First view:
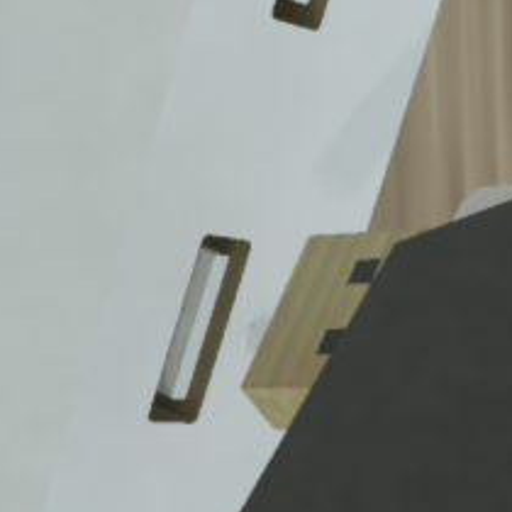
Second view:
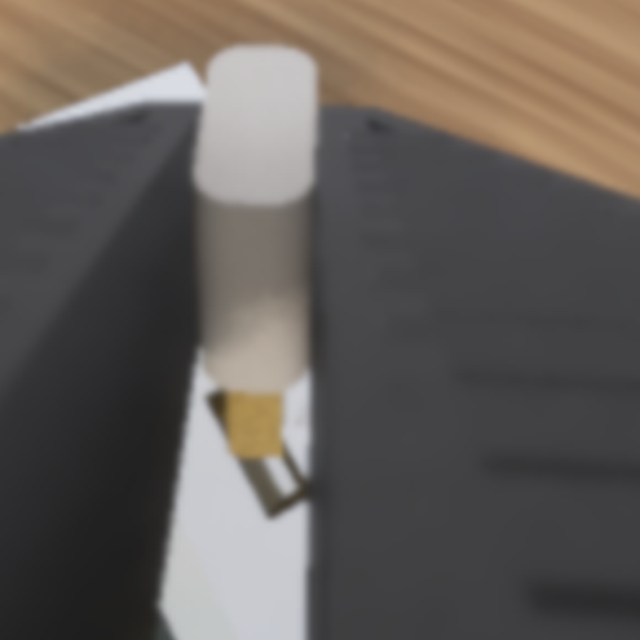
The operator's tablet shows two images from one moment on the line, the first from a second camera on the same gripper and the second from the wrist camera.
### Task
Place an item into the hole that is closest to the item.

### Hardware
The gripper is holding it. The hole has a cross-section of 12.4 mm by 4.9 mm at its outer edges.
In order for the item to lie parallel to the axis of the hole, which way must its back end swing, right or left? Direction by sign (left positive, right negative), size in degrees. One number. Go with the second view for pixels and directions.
-10

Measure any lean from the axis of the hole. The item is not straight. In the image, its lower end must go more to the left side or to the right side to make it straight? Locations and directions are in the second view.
left

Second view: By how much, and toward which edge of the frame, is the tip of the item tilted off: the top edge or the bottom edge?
19° toward the bottom edge

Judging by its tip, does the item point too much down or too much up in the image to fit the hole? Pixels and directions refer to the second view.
down

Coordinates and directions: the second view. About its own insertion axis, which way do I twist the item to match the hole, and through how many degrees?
Counterclockwise, through 35 degrees.

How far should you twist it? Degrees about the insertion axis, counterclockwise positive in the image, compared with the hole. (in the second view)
+35

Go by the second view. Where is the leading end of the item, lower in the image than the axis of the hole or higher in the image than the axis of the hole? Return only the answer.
higher

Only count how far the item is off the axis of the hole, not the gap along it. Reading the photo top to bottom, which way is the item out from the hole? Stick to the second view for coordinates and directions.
Toward the top

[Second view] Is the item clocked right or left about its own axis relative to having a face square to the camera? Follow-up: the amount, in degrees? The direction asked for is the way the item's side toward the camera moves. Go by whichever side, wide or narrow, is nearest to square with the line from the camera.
3° left

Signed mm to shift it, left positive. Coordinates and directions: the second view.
-1 mm

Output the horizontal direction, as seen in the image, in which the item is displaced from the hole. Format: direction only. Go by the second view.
left
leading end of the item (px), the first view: (290, 332)
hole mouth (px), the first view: (200, 331)
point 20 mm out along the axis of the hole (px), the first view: (445, 448)
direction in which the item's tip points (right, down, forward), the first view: [-0.85, -0.03, 0.53]
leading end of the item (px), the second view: (258, 398)
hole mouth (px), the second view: (257, 445)
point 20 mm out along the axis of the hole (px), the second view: (305, 372)
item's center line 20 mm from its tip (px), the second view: (258, 236)
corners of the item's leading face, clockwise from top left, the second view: (237, 342), (286, 344), (282, 460), (228, 457)
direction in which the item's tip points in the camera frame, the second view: [0.03, 0.79, 0.62]
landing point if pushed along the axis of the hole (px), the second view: (245, 421)
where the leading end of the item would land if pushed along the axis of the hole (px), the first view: (211, 295)
